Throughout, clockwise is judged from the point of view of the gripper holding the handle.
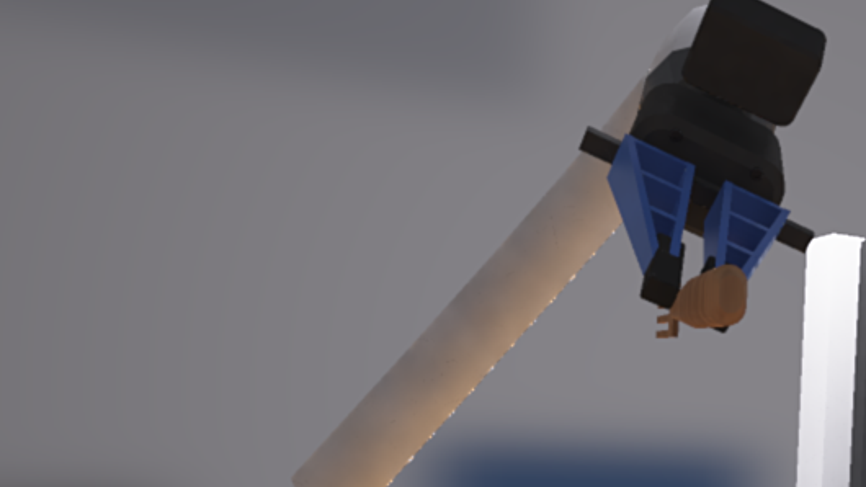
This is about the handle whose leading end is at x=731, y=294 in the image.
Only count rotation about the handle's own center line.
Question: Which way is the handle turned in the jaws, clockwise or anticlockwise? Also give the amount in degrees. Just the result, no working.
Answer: Clockwise, 19.1°

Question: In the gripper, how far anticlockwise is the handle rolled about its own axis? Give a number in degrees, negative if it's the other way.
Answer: -19.1
